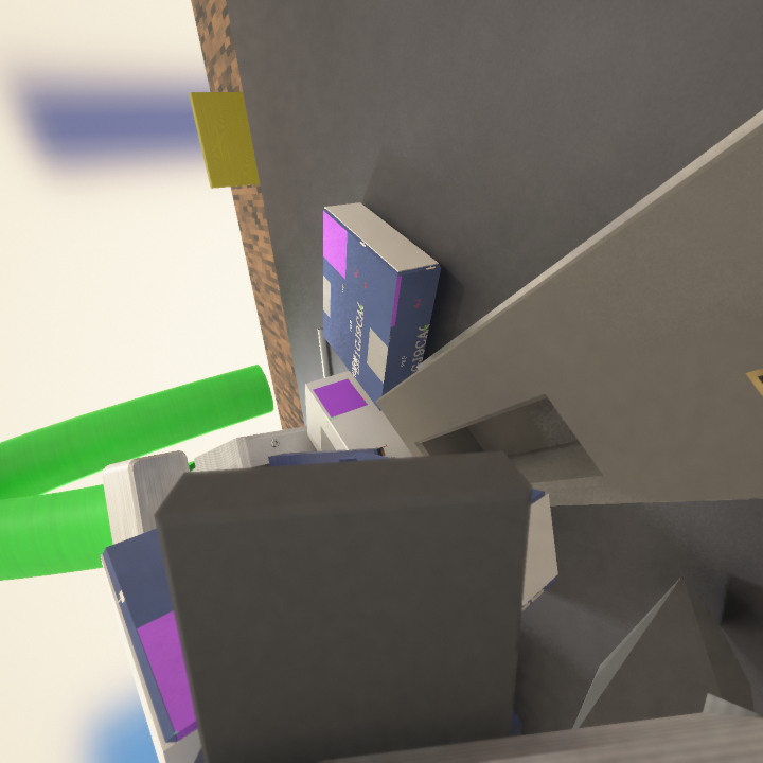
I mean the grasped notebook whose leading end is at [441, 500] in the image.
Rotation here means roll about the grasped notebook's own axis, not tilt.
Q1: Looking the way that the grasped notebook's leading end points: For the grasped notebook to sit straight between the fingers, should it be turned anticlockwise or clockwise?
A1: clockwise
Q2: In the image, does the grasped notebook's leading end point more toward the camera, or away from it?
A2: away
